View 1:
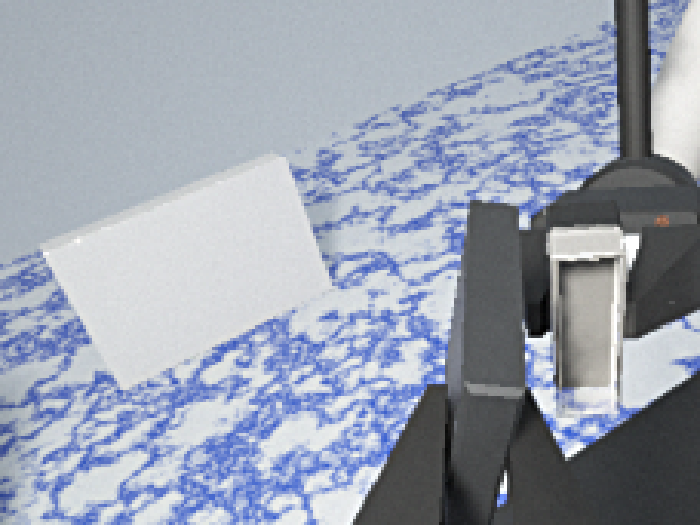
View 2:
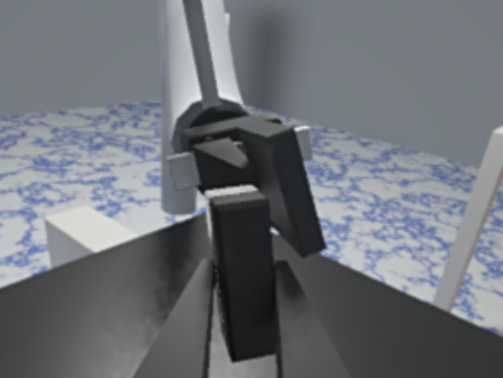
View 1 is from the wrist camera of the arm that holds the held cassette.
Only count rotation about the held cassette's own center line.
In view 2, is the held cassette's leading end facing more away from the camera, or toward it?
Toward
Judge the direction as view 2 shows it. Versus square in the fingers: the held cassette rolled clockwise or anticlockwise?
Anticlockwise
